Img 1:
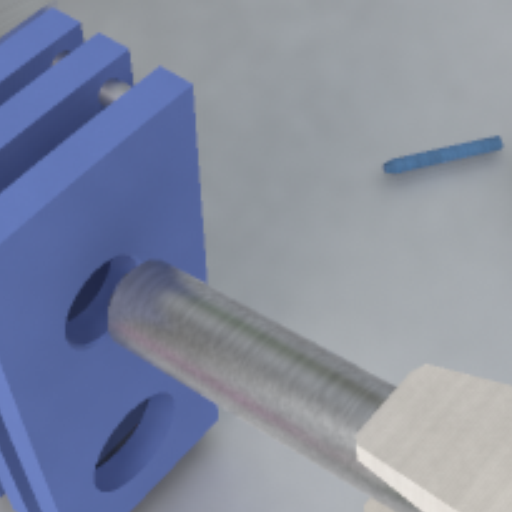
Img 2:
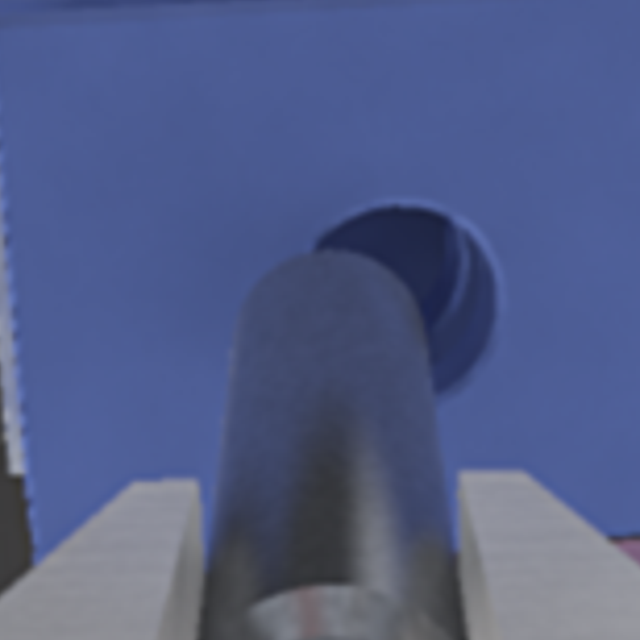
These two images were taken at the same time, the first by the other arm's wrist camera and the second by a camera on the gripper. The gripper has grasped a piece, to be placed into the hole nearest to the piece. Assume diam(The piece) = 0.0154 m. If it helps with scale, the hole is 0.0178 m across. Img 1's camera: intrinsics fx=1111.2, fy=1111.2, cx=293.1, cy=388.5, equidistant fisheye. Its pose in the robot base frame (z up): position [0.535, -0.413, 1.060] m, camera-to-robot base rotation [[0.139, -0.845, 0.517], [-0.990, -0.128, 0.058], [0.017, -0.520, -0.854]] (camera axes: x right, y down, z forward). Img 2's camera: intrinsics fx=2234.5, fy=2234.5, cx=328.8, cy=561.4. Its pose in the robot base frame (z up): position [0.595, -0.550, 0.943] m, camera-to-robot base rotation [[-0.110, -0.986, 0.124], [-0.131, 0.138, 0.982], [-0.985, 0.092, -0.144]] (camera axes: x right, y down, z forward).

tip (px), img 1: (133, 298)
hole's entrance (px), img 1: (105, 302)
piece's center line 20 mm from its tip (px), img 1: (225, 351)
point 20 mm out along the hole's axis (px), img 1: (193, 365)
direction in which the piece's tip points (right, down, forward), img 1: [-0.78, -0.44, 0.45]
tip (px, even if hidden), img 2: (329, 336)
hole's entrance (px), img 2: (396, 309)
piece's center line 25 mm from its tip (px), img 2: (330, 441)
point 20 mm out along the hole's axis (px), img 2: (448, 383)
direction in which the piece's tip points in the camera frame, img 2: [0.00, -0.39, 0.92]
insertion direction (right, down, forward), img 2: [-0.17, -0.38, 0.91]
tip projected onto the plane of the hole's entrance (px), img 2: (314, 311)
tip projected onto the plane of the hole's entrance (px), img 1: (101, 276)
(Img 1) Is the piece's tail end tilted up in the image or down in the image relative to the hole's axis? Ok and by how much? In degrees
4° up
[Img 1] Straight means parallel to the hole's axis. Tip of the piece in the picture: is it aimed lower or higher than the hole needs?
lower
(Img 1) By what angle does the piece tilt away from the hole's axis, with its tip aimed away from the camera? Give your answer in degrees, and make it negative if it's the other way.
9
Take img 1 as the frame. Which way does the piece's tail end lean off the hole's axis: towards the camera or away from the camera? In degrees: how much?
9° towards
